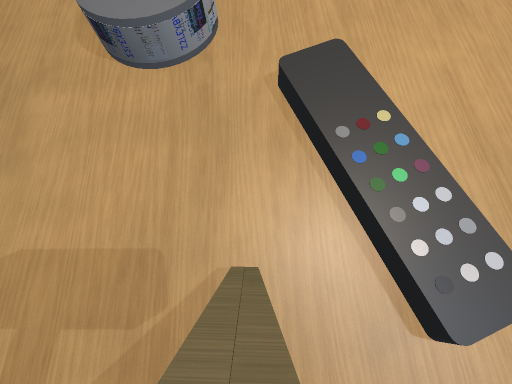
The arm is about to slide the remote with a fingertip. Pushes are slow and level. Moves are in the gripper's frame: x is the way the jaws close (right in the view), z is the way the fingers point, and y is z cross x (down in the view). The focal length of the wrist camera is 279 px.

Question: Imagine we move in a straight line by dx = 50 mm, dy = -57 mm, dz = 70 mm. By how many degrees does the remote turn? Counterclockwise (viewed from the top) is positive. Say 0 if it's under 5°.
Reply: -17

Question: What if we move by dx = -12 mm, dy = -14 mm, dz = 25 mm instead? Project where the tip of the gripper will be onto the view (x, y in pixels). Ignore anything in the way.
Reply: [225, 215]
